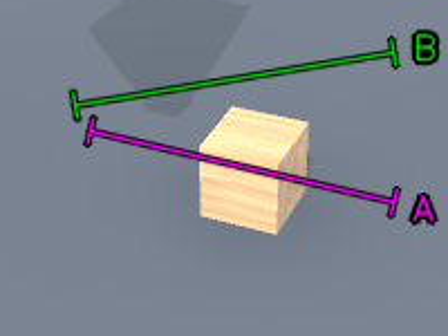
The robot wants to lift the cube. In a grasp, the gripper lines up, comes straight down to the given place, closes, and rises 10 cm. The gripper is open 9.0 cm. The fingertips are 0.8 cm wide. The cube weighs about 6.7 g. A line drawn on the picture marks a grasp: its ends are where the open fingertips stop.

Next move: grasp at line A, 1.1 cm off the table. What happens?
It's held firmly, and lifts cleanly.
